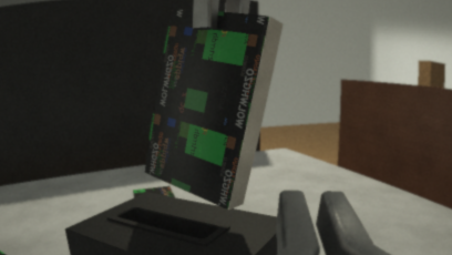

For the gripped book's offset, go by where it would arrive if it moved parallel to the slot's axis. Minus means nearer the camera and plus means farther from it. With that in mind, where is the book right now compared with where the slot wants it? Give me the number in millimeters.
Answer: +7.5 mm
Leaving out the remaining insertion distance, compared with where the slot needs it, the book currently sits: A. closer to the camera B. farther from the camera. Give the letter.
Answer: B
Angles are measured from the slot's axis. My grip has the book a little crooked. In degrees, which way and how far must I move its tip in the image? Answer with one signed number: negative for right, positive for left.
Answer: -12.3°
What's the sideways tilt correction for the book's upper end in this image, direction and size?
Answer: Left, 12.3°
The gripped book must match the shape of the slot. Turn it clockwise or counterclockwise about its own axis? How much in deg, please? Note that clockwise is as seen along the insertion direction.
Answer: Counterclockwise, 3.9 degrees
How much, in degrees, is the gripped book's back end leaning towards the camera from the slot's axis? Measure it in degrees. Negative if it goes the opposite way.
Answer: 2.4
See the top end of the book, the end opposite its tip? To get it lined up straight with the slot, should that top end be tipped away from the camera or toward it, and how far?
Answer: Away from the camera, 2.4 degrees.
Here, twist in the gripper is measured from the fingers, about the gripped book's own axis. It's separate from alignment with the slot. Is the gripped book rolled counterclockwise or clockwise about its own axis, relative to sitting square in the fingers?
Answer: Counterclockwise
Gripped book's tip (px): (190, 187)
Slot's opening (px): (164, 221)
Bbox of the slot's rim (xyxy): [115, 207, 220, 238]
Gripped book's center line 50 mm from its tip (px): (204, 113)
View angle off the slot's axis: 67.0 degrees
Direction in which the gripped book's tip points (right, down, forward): [-0.19, 0.93, 0.32]
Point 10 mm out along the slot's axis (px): (163, 207)
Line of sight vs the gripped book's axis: 70.8 degrees
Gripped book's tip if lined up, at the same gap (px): (162, 192)
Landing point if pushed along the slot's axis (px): (192, 214)
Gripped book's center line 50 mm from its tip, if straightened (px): (187, 112)
